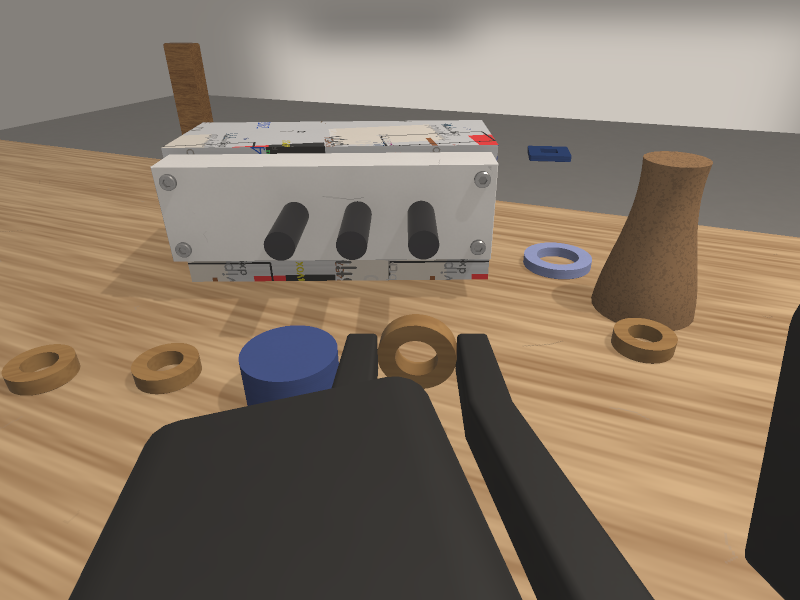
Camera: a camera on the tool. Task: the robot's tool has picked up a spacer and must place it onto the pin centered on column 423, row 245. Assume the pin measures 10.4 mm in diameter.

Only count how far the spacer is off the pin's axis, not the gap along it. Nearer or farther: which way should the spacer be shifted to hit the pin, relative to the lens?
Nearer
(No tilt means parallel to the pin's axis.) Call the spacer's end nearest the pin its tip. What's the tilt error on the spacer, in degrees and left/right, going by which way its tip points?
6° right
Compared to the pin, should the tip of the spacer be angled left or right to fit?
Left.
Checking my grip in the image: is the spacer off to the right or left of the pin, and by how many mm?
Left, 3.5 mm
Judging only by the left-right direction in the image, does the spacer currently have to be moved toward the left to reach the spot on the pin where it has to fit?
No
